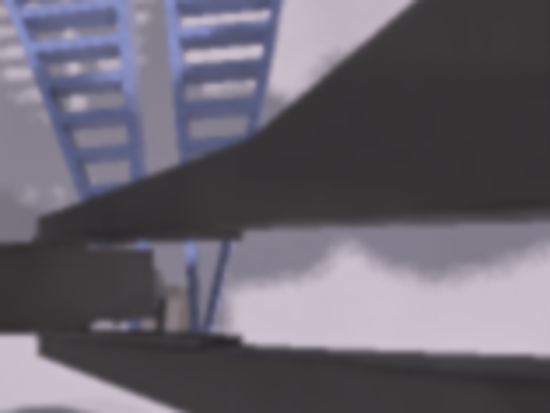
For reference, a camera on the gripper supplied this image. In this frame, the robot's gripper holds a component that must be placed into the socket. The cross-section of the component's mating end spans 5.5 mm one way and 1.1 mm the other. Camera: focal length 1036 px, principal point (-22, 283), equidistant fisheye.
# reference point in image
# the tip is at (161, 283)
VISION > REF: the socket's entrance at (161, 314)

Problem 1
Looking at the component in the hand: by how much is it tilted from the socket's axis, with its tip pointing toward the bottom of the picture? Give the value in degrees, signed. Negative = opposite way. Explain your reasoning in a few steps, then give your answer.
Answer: Tip at (161, 283)
50 mm back along its center line: (44, 287)
If it were straight, that would be at (121, 276)
The difference has a component of 10.2 px toward the bottom of the picture
At about 6.92 px/mm, that's 10.2 / 6.92 = 1.5 mm
Its rear end leans asin(1.5 / 50) = 2° that way, so its tip points toward the top of the picture
Answer: -2

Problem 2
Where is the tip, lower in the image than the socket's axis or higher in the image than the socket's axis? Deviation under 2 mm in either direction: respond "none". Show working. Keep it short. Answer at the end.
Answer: Tip at (161, 283), socket at (161, 314)
Gap along the axis ≈ 0.4 mm
Pushed straight in, it lands at (161, 283)
Its miss has a component of 31.2 px toward the top of the picture
Scale that way ≈ 5.26 px/mm
Offset = 31.2 / 5.26 = 5.9 mm
Answer: higher

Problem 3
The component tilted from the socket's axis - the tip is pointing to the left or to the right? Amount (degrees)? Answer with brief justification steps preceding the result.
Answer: Tip at (161, 283)
50 mm back along its center line: (44, 287)
If it were straight, that would be at (121, 276)
The difference has a component of 79.5 px to the left
At about 6.8 px/mm, that's 79.5 / 6.8 = 11.7 mm
Its rear end leans asin(11.7 / 50) = 14° that way, so its tip points to the right
Answer: right, 14°

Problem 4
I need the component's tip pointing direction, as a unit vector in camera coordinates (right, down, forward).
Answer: [0.50, -0.01, 0.87]

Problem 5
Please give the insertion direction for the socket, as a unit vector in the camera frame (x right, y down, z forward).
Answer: [0.29, 0.02, 0.96]

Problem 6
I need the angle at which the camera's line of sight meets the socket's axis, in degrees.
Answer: 7°

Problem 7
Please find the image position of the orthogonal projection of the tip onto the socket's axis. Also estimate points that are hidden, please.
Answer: (160, 314)
